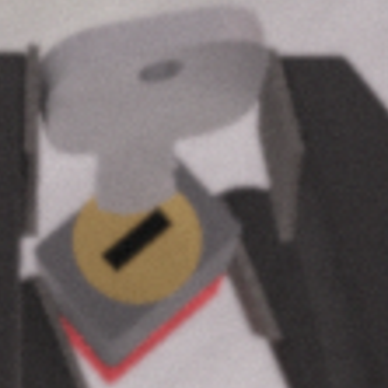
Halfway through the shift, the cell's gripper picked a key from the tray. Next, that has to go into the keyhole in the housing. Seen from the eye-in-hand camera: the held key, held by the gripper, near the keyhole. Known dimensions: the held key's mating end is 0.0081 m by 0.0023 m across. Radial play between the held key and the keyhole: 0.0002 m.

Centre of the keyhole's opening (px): x=137, y=239
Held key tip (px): x=133, y=202
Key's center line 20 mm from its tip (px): x=146, y=121
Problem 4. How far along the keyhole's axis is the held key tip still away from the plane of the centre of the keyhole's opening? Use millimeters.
Can't tell exactly from nearly end-on: probably 0 to 17 mm. A look from the side would settle it.
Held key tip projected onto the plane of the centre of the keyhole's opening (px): x=131, y=229
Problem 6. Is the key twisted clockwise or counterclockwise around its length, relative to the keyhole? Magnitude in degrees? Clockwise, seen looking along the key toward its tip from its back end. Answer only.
Clockwise, 28.8 deg
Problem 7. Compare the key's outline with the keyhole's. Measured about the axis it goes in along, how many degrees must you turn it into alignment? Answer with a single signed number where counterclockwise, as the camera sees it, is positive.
+28.8 degrees
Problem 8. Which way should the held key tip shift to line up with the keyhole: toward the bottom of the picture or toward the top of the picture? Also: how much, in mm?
Down, 1 mm
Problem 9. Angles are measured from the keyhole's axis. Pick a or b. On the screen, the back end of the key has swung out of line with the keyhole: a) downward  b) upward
b
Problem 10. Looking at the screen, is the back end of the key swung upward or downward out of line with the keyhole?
upward
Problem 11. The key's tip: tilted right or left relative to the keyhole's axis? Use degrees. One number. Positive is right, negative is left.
-2.3
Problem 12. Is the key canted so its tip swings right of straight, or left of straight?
Left
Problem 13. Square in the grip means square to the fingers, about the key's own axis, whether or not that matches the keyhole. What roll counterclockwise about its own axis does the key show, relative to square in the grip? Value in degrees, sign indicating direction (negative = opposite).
11.8
